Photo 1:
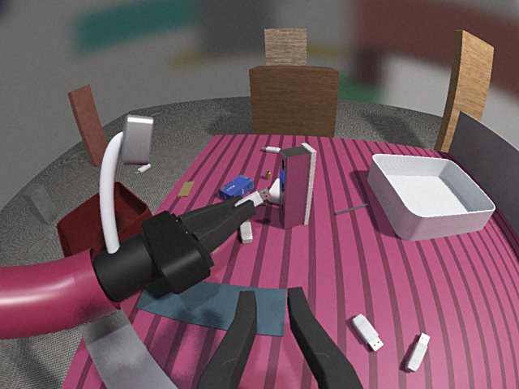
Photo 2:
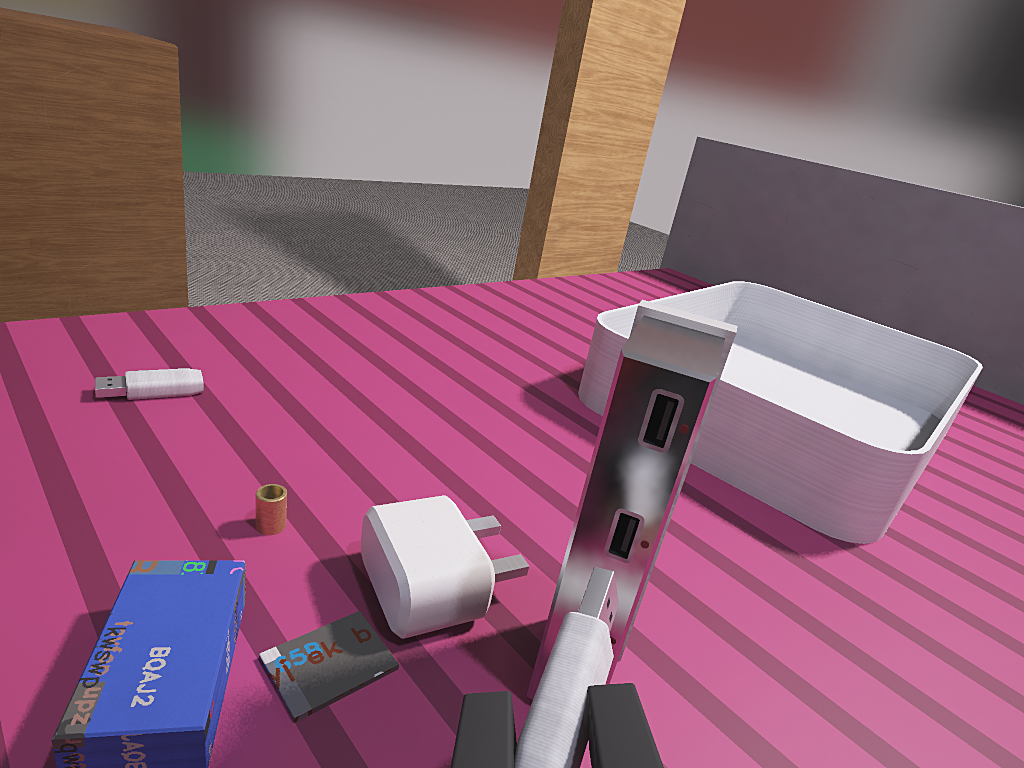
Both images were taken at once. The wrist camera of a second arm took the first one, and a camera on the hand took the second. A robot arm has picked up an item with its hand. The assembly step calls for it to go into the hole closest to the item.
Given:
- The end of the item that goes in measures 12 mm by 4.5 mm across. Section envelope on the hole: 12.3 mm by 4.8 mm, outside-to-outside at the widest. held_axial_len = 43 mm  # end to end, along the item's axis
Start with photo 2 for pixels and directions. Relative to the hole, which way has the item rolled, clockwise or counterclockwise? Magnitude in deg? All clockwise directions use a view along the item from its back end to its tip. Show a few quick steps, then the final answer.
Across its tip, its midline runs from [597, 582] to [617, 587]
Matched to the hole, that would run from [597, 580] to [616, 588]
So it's rolled about 15° counterclockwise
Final answer: 15° counterclockwise
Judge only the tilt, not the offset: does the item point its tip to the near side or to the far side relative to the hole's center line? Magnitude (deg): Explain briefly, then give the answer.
If it were straight, the item would be seen about 40° from end-on
It's seen about 60° from end-on
Its back end leans 60 - 40 = 20° to the far side, so its tip points to the near side
Final answer: 20° to the near side
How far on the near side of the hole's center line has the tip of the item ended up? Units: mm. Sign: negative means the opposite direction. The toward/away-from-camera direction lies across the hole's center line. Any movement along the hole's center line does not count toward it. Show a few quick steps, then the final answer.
Photo 2: tip at [606, 584], hole at [623, 536]
Photo 1: tip at [269, 191], hole at [282, 187]
Let g be the gap along the axis, d the offset away from photo 2's camera, and s the offset to the right in photo 2
s ≈ 0.1 mm
In photo 2 it looks 11.0 mm out along the axis: 0.58 g + 0.81 d = 11.0
In photo 1 it looks 17.2 mm out along the axis: 0.95 g + 0.21 d - 0.25 s = 17.2
Solving: g = 18.0 mm, d = 0.7 mm
Final answer: -0.7
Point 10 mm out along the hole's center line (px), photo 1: [275, 189]
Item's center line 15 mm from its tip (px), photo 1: [258, 197]
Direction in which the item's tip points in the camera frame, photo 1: [0.87, -0.49, 0.00]
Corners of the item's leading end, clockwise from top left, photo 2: [593, 565], [614, 570], [619, 602], [599, 597]
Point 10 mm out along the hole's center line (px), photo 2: [615, 560]
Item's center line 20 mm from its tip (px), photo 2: [577, 671]
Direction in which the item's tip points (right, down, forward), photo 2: [0.39, -0.63, 0.68]
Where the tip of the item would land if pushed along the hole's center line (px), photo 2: [623, 538]
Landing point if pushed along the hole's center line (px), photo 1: [282, 188]
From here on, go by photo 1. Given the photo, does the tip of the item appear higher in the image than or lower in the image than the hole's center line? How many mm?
0.6 mm lower
